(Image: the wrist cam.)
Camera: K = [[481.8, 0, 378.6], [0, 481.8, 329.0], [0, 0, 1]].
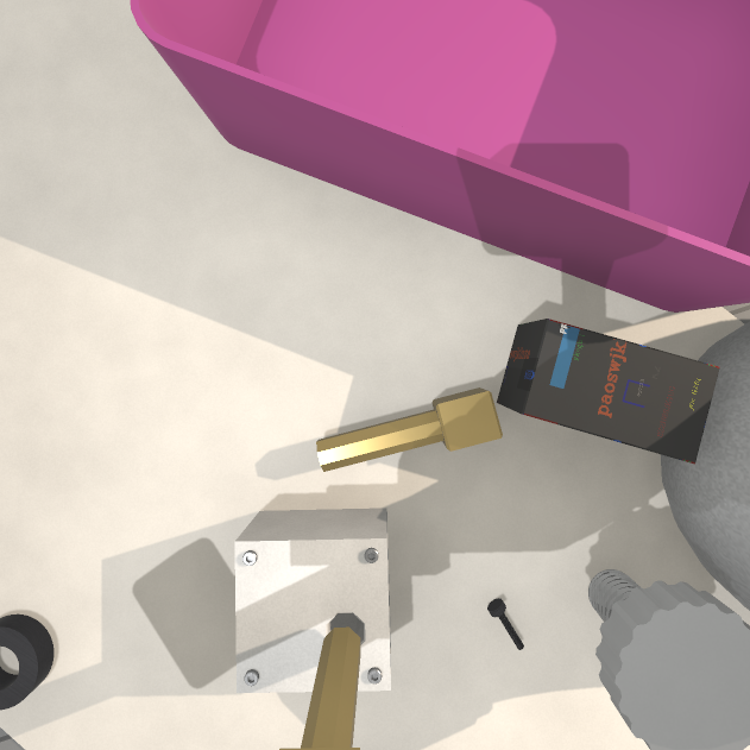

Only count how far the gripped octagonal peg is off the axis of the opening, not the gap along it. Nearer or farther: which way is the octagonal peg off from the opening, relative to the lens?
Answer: Farther

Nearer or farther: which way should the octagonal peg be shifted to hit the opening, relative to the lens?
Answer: Nearer

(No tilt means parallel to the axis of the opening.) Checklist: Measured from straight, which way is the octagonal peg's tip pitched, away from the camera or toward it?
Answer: The tip is pitched 2.7° toward the camera.

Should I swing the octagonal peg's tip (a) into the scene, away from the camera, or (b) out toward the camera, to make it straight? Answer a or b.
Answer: a

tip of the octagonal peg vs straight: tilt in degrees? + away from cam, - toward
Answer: -2.7°
